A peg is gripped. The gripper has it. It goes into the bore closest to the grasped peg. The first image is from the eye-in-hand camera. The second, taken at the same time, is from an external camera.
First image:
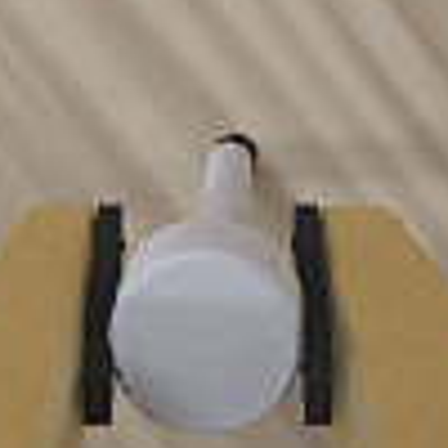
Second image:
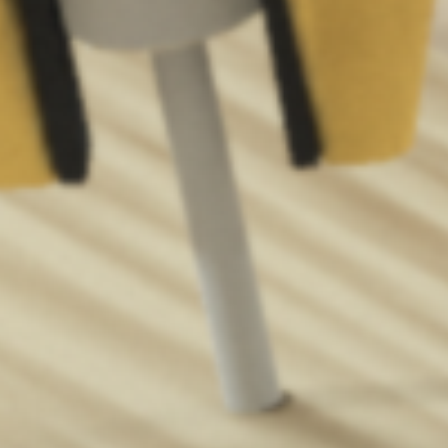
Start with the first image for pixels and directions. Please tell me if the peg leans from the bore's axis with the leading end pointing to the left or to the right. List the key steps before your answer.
Leading end at (230, 162)
30 mm back along its center line: (209, 311)
If it were straight, that would be at (236, 310)
The difference has a component of 26.1 px to the left
At about 13.28 px/mm, that's 26.1 / 13.28 = 2.0 mm
Its back end leans asin(2.0 / 30) = 4° that way, so its leading end points to the right
Answer: Right
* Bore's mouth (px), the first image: (236, 155)
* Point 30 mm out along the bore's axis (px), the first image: (242, 301)
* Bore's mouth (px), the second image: (262, 400)
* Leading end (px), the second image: (254, 400)
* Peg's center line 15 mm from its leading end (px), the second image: (211, 202)
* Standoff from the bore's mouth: 0.3 mm
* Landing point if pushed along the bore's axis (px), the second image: (254, 404)
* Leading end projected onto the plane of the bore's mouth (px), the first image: (230, 161)
